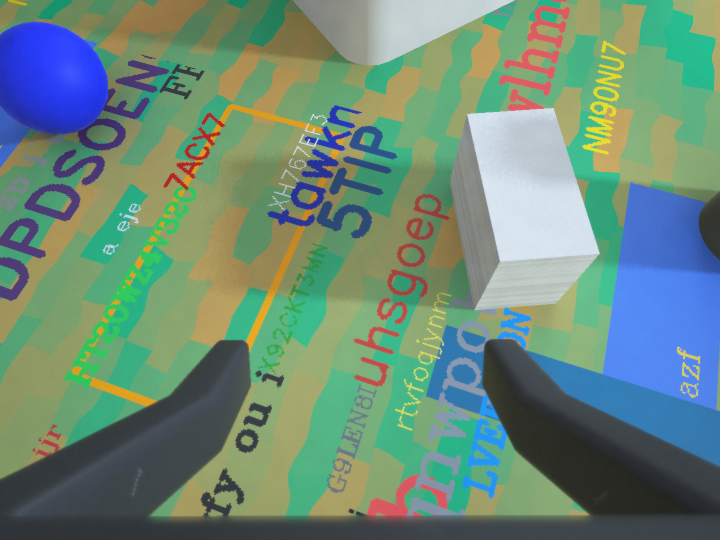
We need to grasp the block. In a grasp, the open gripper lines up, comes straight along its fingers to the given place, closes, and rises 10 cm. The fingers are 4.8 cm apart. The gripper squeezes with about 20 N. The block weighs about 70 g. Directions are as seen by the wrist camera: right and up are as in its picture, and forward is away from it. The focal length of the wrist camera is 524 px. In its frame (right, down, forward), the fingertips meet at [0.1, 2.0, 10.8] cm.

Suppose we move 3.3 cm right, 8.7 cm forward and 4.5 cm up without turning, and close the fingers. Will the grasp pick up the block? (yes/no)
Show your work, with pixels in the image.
Open fingertips: [388, 202] and [517, 201]
Their height above the table: 2.2 cm
Way in: a finger hits the block at [547, 229].
Answer: no

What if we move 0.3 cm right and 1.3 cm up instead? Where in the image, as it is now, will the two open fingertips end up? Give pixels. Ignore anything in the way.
[264, 300] and [497, 300]

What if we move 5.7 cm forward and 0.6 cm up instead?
[287, 313] and [440, 312]

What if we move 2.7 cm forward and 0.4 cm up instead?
[271, 333] and [458, 332]

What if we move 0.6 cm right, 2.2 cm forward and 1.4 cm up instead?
[294, 294] and [488, 293]
